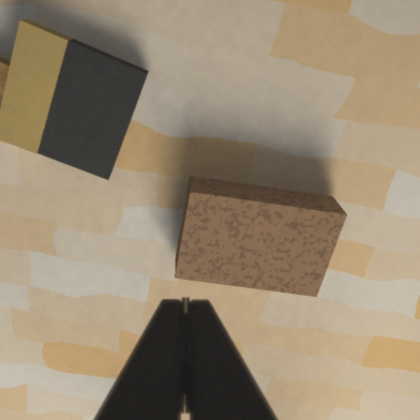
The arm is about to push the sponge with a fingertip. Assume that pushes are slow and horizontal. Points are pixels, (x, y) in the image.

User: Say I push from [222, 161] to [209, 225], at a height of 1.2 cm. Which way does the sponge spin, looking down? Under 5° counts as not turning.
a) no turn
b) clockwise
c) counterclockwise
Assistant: c

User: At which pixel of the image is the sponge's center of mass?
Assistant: [254, 237]

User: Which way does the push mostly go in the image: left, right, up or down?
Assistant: down
